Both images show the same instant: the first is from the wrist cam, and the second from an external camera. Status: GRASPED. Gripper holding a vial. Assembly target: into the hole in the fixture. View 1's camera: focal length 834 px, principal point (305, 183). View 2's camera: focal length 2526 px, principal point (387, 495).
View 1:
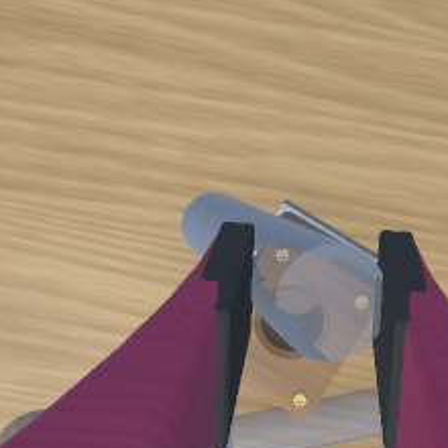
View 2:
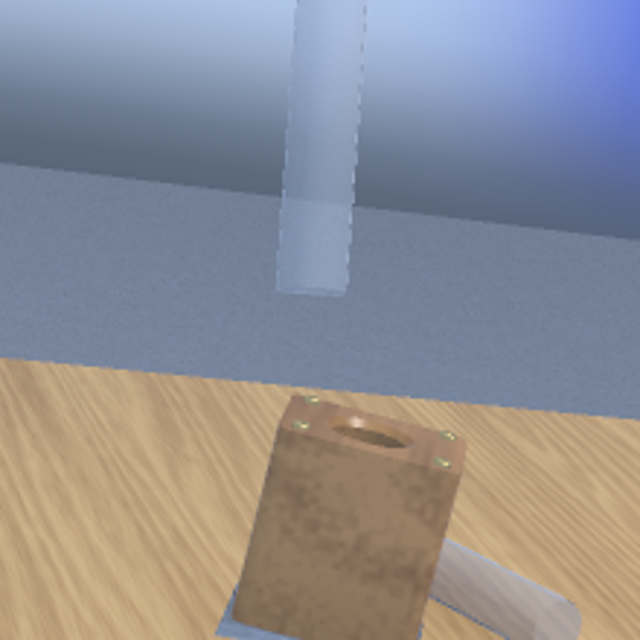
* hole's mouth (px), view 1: (291, 322)
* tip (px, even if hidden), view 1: (213, 224)
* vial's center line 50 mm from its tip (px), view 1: (252, 249)
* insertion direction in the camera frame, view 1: [0.02, -0.10, 0.99]
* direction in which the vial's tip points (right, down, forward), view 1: [-0.27, -0.06, 0.96]
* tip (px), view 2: (310, 293)
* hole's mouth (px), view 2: (369, 432)
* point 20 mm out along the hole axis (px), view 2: (389, 358)
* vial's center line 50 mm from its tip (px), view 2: (325, 84)
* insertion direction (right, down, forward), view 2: [-0.25, 0.93, 0.26]
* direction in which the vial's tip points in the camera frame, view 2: [-0.07, 1.00, 0.04]
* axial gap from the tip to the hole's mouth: 38 mm
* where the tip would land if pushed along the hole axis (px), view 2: (273, 443)
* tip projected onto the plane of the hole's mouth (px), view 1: (229, 205)
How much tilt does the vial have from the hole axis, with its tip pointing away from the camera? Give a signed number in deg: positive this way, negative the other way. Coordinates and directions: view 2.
-14
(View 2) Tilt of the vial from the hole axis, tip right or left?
right
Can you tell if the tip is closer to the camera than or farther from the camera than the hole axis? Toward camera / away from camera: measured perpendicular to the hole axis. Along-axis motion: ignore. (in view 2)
closer
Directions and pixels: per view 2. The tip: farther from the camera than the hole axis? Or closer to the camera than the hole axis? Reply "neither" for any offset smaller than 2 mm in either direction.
closer
